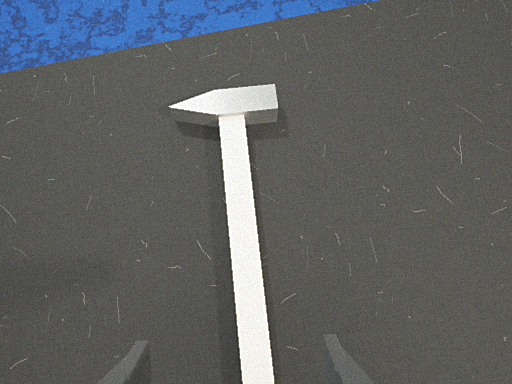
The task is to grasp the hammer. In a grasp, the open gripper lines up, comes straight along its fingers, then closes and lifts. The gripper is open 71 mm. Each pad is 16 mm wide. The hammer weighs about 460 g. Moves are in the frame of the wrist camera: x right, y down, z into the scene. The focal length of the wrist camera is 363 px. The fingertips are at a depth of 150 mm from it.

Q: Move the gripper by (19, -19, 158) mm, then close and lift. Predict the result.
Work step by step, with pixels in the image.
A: Open fingertips: (227, 252) and (311, 249)
Their height above the table: 10 mm
Way in: clear.
The fingers overlap it by 14 mm from their tips.
Width at the pads: 27 mm
Once gripped, the pads press on it about 10° from head-on.
Weight: about 460 g
Center of mass: (235, 124)
That's more twist than the pads can resist.
Answer: It swings in the fingers, since they grip too far from its center of mass.

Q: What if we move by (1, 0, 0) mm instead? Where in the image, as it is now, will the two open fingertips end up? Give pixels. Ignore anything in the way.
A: (152, 360) and (324, 355)
